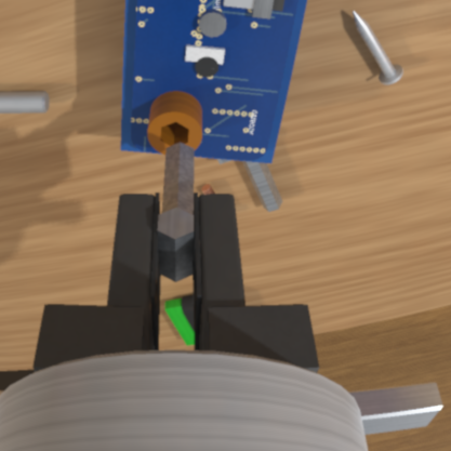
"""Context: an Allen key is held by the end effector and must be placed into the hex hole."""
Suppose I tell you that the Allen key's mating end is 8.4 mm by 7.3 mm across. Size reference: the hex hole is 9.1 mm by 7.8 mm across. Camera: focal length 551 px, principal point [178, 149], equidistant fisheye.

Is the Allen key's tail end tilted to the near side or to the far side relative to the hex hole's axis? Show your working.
Tip at [180, 152]
30 mm back along its center line: [176, 244]
If it were straight, that would be at [175, 236]
The difference has a component of 9.4 px to the far side
At about 3.09 px/mm, that's 9.4 / 3.09 = 3.0 mm
Its tail end leans asin(3.0 / 30) = 6° that way, so its tip points to the near side
So: Far side
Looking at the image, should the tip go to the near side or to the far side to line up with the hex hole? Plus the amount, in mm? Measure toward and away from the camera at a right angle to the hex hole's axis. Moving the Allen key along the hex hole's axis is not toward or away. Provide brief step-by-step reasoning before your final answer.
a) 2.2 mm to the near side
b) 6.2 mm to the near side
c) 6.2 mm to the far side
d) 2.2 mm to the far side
Tip at [180, 152], hex hole at [174, 135]
Gap along the axis ≈ 10.9 mm
Pushed straight in, it lands at [181, 129]
Its miss has a component of 6.4 px to the near side
Scale that way ≈ 2.93 px/mm
Offset = 6.4 / 2.93 = 2.2 mm
So: d
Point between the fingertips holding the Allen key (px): [176, 225]
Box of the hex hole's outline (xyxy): [160, 122, 189, 147]
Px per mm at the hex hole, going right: 3.6
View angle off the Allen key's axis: 43 degrees
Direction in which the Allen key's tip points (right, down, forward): [0.03, -0.68, 0.73]
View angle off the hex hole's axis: 36 degrees
